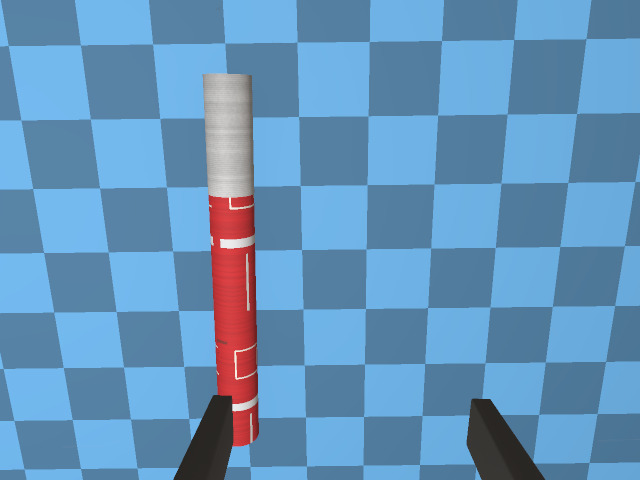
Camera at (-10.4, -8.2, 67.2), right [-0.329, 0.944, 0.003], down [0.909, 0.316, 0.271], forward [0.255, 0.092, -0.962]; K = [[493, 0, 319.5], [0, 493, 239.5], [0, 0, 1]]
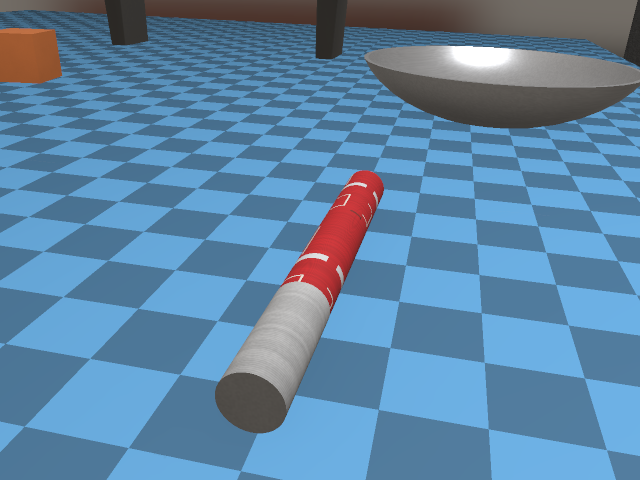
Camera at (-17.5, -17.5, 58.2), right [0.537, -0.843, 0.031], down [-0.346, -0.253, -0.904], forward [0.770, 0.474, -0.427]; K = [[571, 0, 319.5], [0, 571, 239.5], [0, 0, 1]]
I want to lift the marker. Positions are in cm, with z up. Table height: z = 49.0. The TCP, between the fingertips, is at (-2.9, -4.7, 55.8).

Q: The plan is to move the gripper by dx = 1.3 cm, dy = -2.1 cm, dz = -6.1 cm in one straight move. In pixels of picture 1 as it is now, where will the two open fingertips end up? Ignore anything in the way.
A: (197, 334) and (359, 336)

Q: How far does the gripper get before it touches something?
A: All the way
